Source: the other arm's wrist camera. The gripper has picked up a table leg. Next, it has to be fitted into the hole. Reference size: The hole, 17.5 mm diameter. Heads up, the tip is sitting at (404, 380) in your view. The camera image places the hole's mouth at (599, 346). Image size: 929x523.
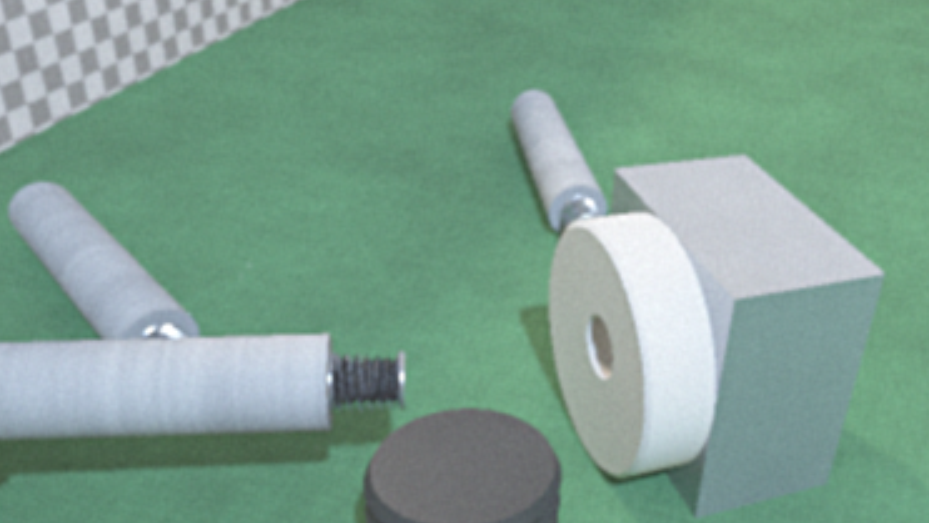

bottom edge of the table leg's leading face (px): (404, 408)
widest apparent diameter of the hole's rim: 61 px
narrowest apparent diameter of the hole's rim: 21 px
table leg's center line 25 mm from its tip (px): (303, 383)
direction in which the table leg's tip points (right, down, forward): [0.97, -0.01, 0.22]

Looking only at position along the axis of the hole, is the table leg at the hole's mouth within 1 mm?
no
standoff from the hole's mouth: 56 mm
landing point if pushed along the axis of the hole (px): (601, 345)

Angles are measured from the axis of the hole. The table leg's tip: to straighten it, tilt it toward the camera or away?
Away, by 9°.

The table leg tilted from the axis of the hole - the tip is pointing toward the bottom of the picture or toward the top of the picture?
down

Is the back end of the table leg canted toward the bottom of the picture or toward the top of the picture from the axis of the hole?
up

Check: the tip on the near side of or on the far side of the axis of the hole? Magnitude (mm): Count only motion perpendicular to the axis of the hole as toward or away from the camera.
2 mm to the near side
